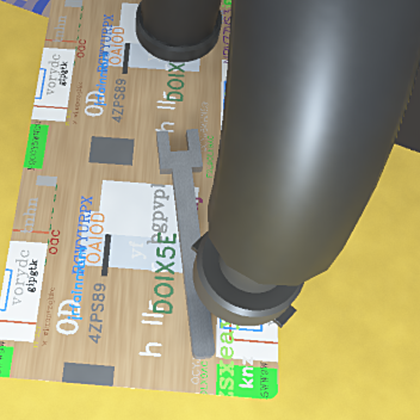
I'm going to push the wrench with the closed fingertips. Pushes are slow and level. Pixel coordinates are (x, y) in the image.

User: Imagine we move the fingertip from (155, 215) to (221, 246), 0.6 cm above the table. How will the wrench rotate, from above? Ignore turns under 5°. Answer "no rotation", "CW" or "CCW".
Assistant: CCW
